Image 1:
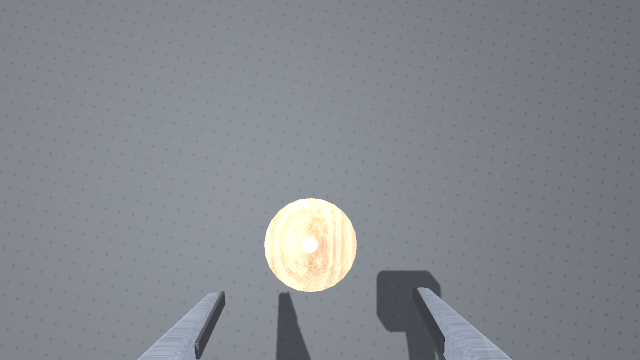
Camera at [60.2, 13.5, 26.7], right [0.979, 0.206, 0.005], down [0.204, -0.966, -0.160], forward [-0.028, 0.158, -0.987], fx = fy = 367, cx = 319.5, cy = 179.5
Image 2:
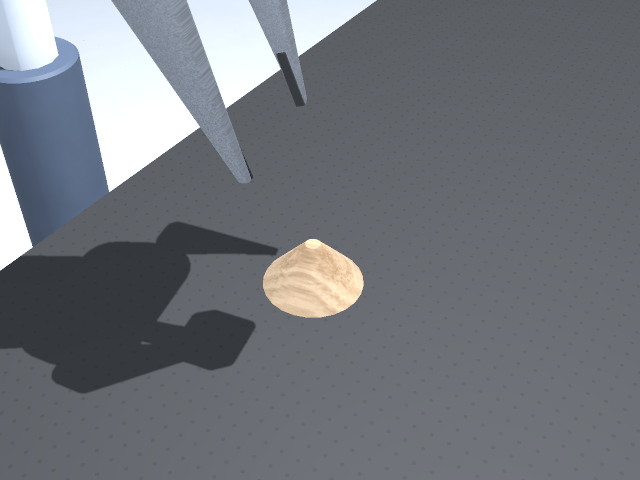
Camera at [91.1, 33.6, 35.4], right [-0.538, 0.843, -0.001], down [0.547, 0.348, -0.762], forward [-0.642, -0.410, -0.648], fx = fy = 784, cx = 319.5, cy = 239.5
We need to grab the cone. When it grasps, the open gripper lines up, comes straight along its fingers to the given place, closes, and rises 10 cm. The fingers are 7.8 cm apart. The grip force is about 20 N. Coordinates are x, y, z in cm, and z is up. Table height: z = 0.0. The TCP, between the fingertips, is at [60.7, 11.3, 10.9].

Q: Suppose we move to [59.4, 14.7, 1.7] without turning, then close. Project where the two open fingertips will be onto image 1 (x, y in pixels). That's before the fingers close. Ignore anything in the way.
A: [251, 221] and [366, 218]

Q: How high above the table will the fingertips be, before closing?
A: 1.7 cm

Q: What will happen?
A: It slips out as the fingers close.
